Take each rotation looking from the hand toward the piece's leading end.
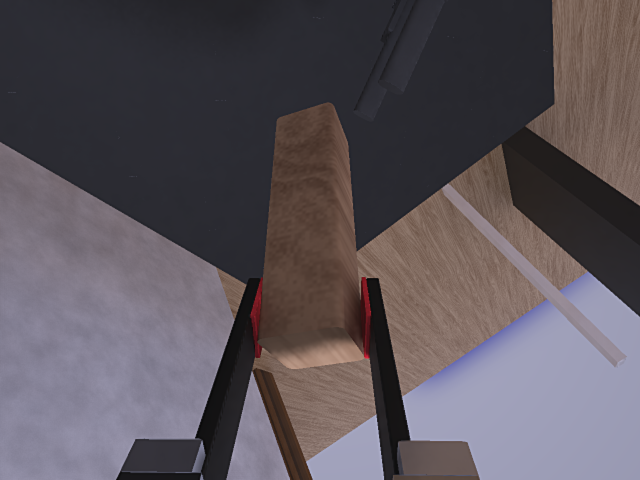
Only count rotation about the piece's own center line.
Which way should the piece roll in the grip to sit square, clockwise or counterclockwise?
Clockwise
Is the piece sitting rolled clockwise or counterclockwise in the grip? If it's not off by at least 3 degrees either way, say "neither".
Counterclockwise
